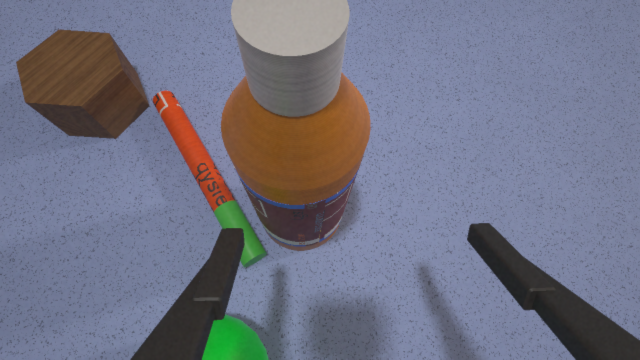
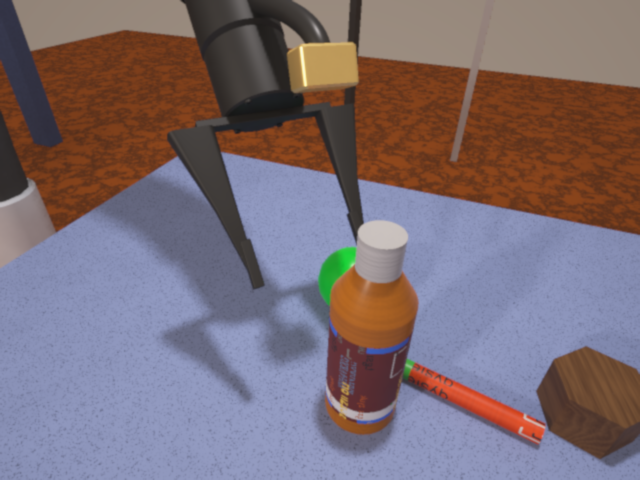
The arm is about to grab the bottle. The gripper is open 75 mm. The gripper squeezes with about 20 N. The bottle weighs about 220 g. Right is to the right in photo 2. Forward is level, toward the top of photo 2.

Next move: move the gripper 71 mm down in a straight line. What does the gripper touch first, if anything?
Nothing
